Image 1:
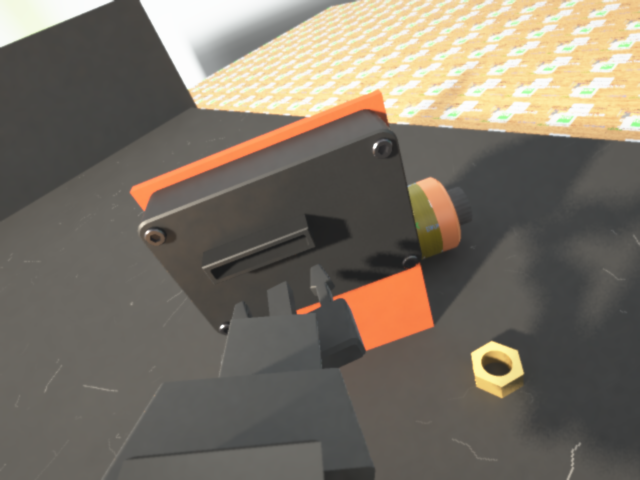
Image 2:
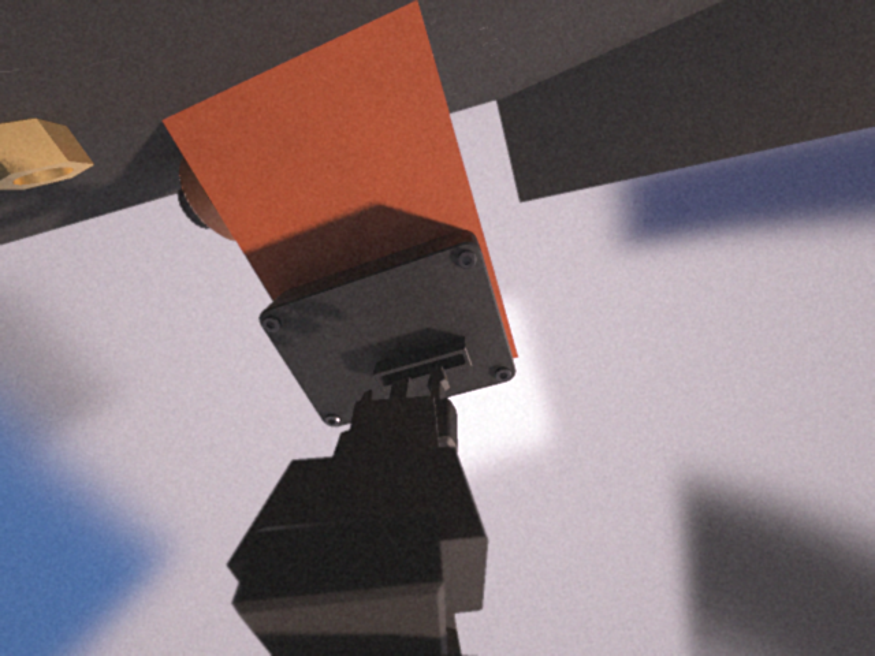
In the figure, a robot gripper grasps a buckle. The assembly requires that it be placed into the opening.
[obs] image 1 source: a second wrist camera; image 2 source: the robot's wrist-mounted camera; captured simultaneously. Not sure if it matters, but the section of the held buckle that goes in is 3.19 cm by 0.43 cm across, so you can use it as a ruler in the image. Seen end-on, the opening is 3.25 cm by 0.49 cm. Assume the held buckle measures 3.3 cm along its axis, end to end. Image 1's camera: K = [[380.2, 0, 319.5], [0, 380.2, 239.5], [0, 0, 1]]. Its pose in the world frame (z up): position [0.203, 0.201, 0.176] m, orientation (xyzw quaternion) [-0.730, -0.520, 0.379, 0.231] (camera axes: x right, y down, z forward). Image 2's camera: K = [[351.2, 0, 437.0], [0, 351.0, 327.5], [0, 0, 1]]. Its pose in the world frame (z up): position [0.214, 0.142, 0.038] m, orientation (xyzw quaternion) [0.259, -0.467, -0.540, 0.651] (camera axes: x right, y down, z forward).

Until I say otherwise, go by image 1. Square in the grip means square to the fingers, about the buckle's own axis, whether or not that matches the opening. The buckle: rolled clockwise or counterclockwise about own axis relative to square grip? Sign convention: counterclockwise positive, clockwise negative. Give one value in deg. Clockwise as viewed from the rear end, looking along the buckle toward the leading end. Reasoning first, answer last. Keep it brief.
Across its leading end, its midline runs from [237, 309] to [322, 268]
Square in the fingers, that would run from [231, 296] to [326, 282]
So it's rolled about 23° counterclockwise
Answer: 23
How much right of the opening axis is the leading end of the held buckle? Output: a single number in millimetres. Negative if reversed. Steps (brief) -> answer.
Leading end at [279, 289], opening at [259, 257]
Gap along the axis ≈ 12.1 mm
Pushed straight in, it lands at [276, 263]
Its miss has a component of 16.1 px right
Scale that way ≈ 3.14 px/mm
Offset = 16.1 / 3.14 = 5.1 mm
Answer: 5.1
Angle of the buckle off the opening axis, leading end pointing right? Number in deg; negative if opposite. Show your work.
Leading end at [279, 289]
10 mm back along its center line: [283, 312]
If it were straight, that would be at [282, 313]
The difference has a component of 0.4 px right
At about 3.62 px/mm, that's 0.4 / 3.62 = 0.1 mm
Its rear end leans asin(0.1 / 10) = 1° that way, so its leading end points left
Answer: -1
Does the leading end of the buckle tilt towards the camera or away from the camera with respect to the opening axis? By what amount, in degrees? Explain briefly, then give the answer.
Leading end at [279, 289]
10 mm back along its center line: [283, 312]
If it were straight, that would be at [282, 313]
The difference has a component of 1.3 px towards the camera
At about 2.5 px/mm, that's 1.3 / 2.5 = 0.5 mm
Its rear end leans asin(0.5 / 10) = 3° that way, so its leading end points away from the camera
Answer: away, 3°
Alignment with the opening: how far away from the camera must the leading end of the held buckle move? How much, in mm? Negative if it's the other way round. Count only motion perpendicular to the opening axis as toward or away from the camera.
-3.2
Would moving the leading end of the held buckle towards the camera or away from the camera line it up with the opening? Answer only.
towards
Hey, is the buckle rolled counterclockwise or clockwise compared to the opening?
counterclockwise
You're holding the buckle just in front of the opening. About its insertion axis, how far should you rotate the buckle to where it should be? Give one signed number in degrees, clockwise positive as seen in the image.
+6°
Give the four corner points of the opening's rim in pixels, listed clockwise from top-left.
[209, 270], [304, 233], [309, 245], [216, 280]
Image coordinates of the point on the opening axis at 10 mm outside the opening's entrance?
[261, 278]
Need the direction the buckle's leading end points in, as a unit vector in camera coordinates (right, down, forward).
[-0.18, -0.54, 0.82]
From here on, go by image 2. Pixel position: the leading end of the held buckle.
[404, 383]
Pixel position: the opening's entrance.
[421, 370]
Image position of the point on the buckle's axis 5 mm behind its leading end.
[402, 393]
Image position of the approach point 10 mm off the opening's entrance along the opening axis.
[420, 387]
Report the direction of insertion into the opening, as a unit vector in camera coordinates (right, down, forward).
[0.02, -0.46, 0.89]
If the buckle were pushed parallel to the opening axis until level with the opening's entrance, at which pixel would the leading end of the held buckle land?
[407, 363]
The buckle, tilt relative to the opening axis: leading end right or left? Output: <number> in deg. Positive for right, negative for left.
0
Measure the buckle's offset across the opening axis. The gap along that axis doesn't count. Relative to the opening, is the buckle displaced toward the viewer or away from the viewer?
Toward the viewer
